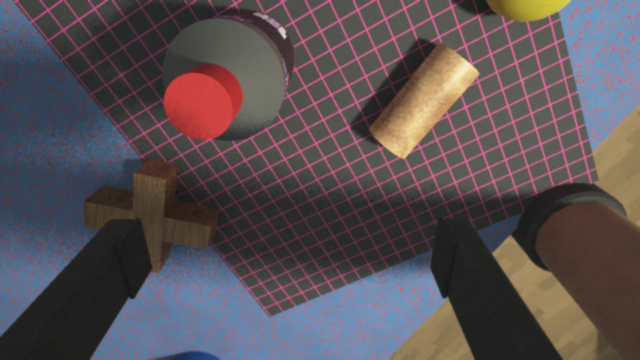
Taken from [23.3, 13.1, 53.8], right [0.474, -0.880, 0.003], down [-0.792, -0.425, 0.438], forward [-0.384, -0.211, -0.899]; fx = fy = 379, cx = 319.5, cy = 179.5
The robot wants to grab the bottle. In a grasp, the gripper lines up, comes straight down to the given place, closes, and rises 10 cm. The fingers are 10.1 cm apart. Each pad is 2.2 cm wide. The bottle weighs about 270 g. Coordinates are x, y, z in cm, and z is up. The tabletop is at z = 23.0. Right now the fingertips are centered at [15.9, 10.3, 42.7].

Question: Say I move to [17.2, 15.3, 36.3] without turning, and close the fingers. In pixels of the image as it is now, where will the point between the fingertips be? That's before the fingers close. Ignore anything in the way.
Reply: [215, 98]

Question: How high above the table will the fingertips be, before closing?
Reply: 13.3 cm

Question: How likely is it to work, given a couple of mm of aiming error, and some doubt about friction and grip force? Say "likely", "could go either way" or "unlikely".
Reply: likely
